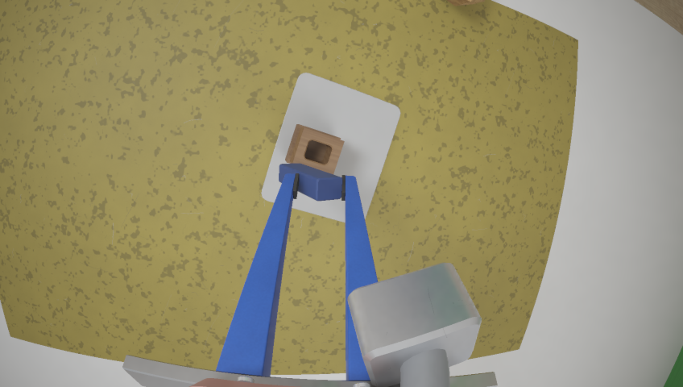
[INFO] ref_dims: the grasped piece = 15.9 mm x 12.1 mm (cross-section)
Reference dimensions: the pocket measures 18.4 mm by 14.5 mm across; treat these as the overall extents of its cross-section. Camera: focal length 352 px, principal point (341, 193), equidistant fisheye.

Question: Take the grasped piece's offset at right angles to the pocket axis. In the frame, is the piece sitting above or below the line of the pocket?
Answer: Below
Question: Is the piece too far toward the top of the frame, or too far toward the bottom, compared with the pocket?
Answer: Too far toward the bottom
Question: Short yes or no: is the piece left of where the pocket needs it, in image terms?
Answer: Yes
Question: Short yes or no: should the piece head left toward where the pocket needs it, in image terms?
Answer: No
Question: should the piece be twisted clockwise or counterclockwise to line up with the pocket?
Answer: clockwise
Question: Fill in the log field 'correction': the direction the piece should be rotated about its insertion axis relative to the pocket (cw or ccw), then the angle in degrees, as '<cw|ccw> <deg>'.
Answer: cw 16
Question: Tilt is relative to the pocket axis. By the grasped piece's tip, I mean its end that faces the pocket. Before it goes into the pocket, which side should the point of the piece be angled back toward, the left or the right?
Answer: It should be angled back toward the right.
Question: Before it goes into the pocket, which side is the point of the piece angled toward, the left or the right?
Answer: It's angled toward the left.
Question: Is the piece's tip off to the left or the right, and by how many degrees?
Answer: The left, 20°
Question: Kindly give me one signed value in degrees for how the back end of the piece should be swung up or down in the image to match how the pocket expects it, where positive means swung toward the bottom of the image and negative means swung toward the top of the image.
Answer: -3°
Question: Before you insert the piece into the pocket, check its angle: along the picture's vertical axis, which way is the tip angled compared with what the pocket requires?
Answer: Up
